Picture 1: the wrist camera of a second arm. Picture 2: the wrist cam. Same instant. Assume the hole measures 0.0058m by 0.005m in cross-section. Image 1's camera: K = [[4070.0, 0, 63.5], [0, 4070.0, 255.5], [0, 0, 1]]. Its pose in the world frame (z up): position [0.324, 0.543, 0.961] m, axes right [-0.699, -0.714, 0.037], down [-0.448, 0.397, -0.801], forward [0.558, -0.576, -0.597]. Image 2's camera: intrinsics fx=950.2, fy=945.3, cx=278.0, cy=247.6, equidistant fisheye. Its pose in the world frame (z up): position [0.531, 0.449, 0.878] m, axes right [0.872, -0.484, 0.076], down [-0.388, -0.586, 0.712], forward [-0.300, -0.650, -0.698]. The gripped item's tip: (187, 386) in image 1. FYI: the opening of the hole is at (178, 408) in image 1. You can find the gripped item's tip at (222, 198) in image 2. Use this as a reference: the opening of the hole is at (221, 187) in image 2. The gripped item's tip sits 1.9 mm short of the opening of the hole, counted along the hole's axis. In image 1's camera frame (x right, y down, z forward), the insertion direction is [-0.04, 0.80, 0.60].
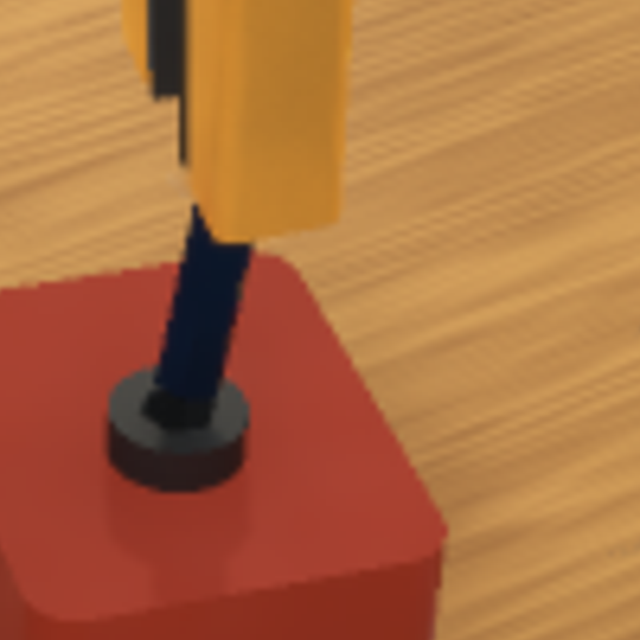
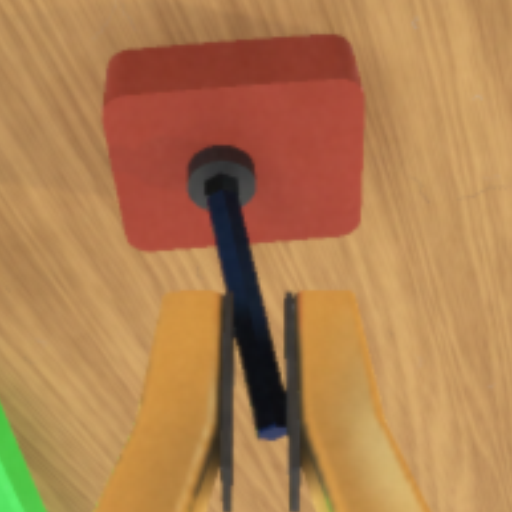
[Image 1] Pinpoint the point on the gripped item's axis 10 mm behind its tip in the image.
(214, 269)
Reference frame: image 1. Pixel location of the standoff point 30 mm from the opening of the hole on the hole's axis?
(201, 78)
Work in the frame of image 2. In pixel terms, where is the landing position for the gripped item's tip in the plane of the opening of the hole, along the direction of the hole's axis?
(221, 190)
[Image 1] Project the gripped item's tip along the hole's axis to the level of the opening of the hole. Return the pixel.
(185, 407)
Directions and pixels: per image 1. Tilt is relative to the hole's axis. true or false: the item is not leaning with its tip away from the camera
true
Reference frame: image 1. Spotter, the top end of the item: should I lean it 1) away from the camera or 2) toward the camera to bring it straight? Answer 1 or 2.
2
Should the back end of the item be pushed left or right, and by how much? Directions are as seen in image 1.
Left, 8°
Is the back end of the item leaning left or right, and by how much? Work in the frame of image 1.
Right, 8°
